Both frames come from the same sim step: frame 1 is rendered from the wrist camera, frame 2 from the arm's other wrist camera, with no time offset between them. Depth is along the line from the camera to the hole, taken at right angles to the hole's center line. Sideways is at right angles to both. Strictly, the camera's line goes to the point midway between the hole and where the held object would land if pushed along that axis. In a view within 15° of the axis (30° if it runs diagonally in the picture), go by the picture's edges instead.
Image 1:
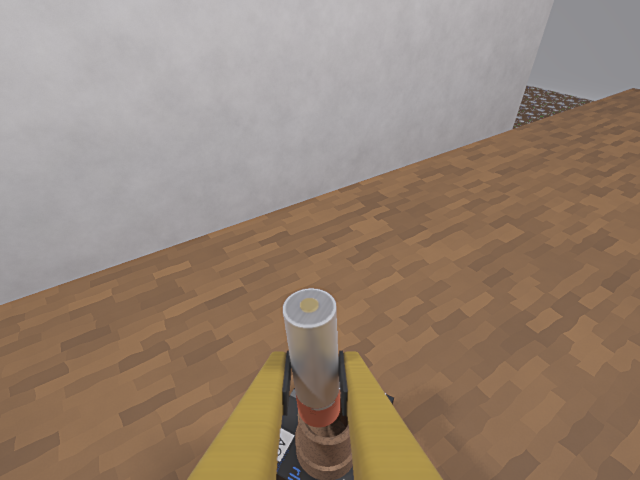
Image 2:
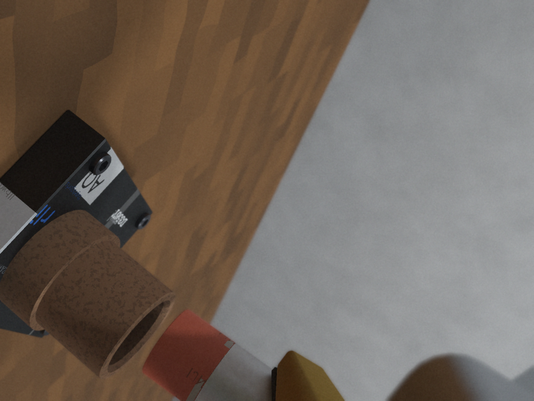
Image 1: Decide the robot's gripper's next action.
Swing the gripped battery's tail end 4° right, pivoting on its tip. Shift the gripped battery 4.4 mm right. Then guide it straight in.
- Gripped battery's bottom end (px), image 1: (319, 406)
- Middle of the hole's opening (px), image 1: (327, 413)
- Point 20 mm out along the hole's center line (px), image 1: (328, 391)
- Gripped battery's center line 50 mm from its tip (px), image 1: (312, 340)
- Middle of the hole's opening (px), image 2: (140, 336)
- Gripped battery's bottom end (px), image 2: (165, 340)
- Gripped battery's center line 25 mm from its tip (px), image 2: (238, 393)
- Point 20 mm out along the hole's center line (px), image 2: (193, 382)
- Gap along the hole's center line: 6.8 mm
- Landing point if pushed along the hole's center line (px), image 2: (147, 324)
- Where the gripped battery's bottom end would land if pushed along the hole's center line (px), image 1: (319, 414)
